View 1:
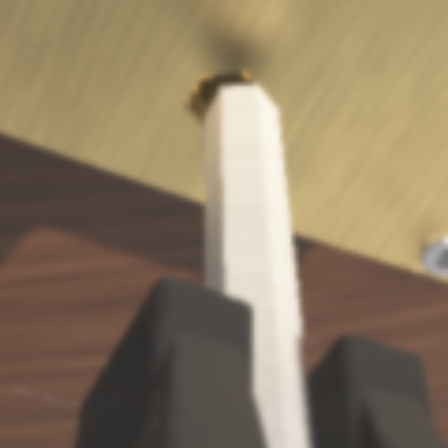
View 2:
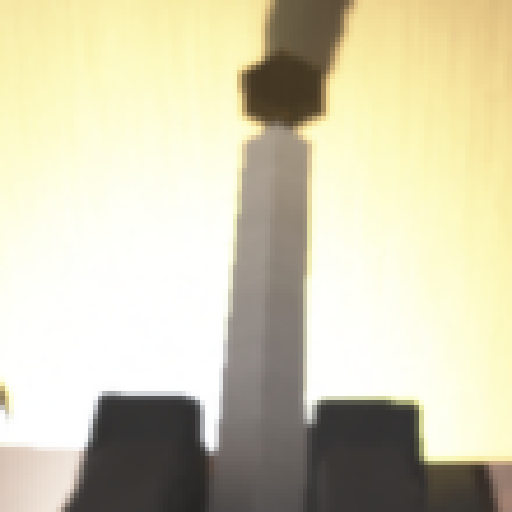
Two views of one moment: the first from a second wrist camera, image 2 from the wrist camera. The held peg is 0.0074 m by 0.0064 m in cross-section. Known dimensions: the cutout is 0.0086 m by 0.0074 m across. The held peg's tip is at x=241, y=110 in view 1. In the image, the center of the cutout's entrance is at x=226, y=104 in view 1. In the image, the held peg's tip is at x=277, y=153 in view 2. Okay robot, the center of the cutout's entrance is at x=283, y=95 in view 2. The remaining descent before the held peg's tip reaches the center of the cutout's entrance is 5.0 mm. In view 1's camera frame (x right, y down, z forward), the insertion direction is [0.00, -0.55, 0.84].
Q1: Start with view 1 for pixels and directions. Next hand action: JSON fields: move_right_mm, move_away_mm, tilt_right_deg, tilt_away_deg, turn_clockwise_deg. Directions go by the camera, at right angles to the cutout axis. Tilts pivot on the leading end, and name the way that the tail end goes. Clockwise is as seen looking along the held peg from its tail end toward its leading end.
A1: {"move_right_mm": -1.6, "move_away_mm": 2.9, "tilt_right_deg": -1, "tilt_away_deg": 6, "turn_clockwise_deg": -1}
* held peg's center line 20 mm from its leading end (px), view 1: x=247, y=227
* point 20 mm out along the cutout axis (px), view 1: x=226, y=231
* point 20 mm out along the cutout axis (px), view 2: x=266, y=214
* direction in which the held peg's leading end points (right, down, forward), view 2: [-0.02, -0.62, 0.79]
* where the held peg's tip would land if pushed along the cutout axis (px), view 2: x=281, y=126
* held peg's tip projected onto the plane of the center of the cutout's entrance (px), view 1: x=241, y=82
